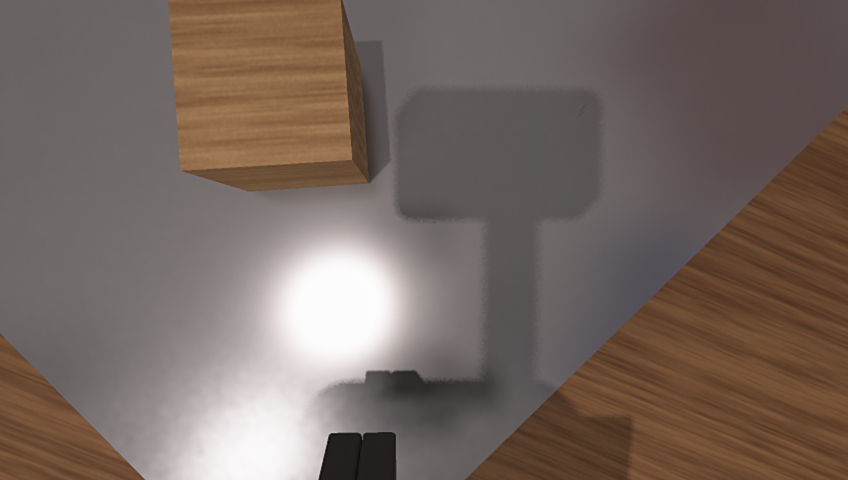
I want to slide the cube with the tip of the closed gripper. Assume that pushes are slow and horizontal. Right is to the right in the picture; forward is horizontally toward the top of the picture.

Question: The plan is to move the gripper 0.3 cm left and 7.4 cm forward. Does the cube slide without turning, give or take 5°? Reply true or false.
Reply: false

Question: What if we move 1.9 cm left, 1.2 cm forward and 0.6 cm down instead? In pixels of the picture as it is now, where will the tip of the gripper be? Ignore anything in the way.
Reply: (288, 401)
